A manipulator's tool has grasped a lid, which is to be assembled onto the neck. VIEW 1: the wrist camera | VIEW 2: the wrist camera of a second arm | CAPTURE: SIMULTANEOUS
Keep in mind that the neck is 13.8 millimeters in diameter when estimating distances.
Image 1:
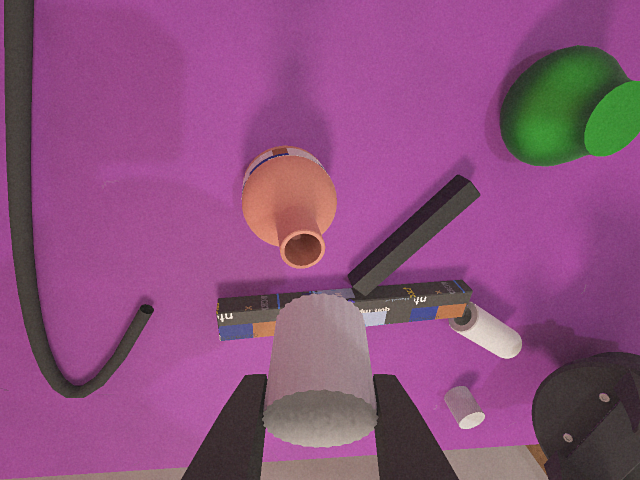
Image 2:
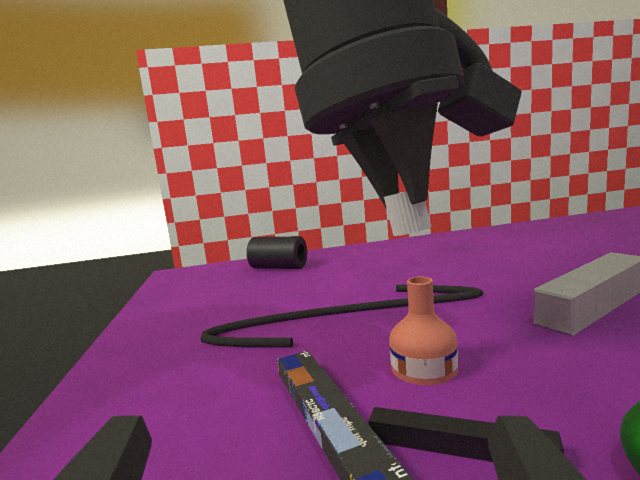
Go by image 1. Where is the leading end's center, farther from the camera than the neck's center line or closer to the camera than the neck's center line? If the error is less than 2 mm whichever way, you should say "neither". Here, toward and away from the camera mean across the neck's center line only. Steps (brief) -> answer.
Image 1: leading end at (320,325), neck at (303,250)
Image 2: leading end at (412,231), neck at (419,280)
Let g be the gap along the axis, d the offset away from image 1's camera, and s the offset to the right in image 1
s ≈ -0.8 mm
In image 1 it looks 17.8 mm out along the axis: 0.53 g + 0.84 d + 0.01 s = 17.8
In image 2 it looks 26.5 mm out along the axis: 0.95 g - 0.23 d - 0.21 s = 26.5
Solving: g = 28.5 mm, d = 3.2 mm
So: farther
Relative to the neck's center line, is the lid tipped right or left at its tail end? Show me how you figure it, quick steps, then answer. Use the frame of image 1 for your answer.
Leading end at (320,325)
20 mm back along its center line: (320,413)
If it were straight, that would be at (341,405)
The difference has a component of 22.4 px left
At about 5.62 px/mm, that's 22.4 / 5.62 = 4.0 mm
Its tail end leans asin(4.0 / 20) = 12° that way, so its leading end points right
So: left
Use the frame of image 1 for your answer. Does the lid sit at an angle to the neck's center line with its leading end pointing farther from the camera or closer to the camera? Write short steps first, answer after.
If it were straight, the lid would be seen about 46° from end-on
It's seen about 50° from end-on
Its tail end leans 50 - 46 = 4° farther from the camera, so its leading end points closer to the camera
So: closer
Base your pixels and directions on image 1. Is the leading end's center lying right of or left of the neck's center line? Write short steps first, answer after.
Leading end at (320,325), neck at (303,250)
Gap along the axis ≈ 28.4 mm
Pushed straight on, it lands at (302,258)
Its miss has a component of 2.6 px left
Scale that way ≈ 3.29 px/mm
Offset = 2.6 / 3.29 = 0.8 mm
So: left
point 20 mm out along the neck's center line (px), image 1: (314,291)
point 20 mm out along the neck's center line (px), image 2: (418,245)
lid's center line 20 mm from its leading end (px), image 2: (403,194)
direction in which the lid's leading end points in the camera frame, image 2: [0.25, 0.97, 0.07]
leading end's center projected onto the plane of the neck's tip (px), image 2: (414,281)
